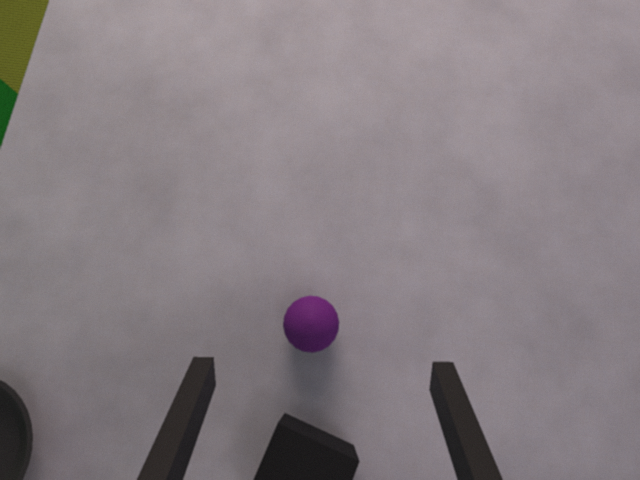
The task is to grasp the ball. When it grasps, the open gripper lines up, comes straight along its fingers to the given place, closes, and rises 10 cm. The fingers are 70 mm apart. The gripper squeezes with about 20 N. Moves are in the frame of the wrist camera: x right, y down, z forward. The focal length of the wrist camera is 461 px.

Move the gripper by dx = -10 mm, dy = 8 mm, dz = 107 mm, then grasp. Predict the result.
It's held firmly, and lifts cleanly.

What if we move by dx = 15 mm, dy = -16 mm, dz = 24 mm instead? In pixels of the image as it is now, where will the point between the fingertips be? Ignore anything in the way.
(361, 312)

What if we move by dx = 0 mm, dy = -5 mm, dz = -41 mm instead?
(323, 403)

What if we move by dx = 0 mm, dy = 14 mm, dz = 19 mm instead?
(322, 396)

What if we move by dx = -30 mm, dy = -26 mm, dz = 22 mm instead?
(241, 287)

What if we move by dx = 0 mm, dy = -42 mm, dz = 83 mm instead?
(321, 243)

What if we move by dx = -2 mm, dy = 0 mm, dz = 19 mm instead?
(316, 358)

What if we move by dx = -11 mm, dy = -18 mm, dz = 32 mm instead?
(294, 303)

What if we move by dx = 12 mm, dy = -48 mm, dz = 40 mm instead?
(351, 227)
